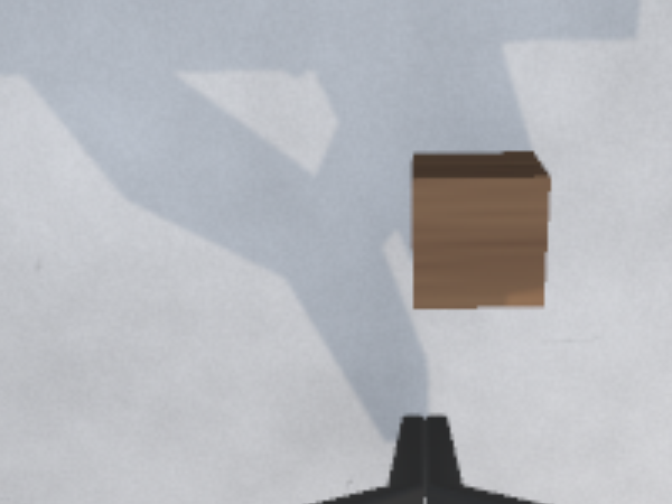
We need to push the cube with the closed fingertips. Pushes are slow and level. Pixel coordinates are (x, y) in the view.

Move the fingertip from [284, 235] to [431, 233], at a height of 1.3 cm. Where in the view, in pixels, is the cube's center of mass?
[475, 227]

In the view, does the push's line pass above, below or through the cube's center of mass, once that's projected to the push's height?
Through it

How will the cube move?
It slides along with almost no turn.
